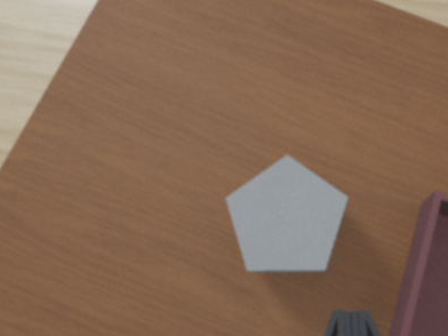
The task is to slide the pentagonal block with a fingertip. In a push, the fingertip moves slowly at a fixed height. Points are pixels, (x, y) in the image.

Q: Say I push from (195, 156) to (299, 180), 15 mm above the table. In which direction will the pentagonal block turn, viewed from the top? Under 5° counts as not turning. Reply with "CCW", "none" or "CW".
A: CW
